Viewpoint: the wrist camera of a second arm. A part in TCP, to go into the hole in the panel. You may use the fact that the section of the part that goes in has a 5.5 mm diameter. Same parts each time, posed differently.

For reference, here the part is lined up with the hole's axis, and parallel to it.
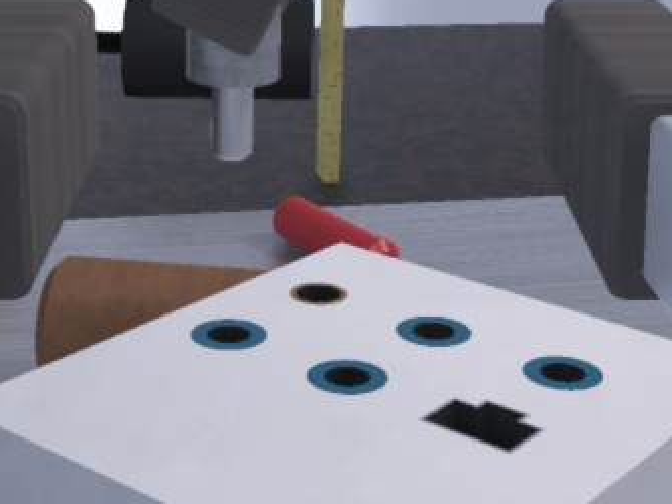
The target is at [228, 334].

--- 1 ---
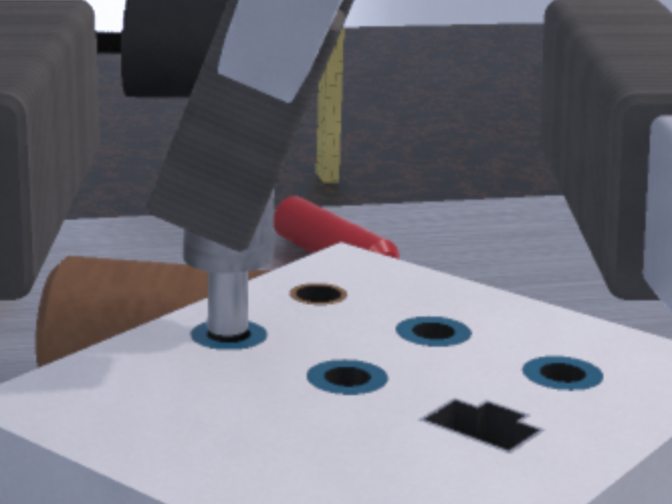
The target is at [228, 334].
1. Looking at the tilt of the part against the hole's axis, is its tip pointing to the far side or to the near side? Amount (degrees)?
0°

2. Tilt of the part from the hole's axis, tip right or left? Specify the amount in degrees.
0°
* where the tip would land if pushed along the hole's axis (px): [227, 334]
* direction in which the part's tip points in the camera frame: [-0.02, 0.97, 0.23]

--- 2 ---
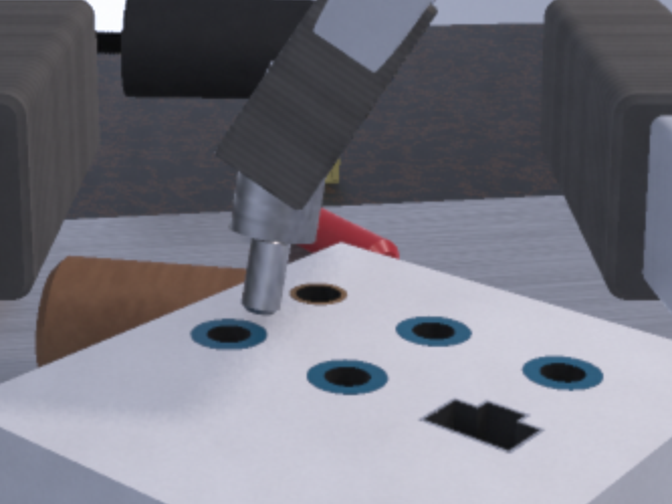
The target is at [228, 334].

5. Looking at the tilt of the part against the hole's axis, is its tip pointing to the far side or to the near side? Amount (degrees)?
near side, 10°

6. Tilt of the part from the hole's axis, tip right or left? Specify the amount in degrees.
left, 8°
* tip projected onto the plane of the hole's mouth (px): [259, 320]
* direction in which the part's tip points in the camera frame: [-0.16, 0.99, 0.05]

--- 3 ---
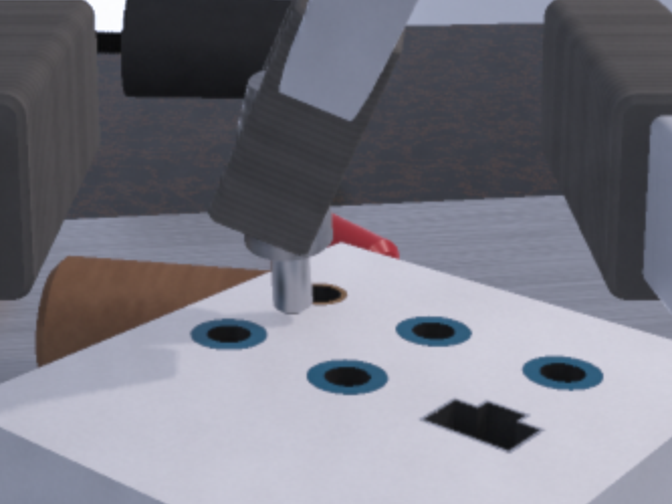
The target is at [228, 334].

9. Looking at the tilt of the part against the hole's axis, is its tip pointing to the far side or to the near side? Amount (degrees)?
far side, 10°

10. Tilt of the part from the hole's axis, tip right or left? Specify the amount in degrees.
right, 5°
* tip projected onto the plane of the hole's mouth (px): [292, 318]
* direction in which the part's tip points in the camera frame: [0.05, 0.92, 0.39]
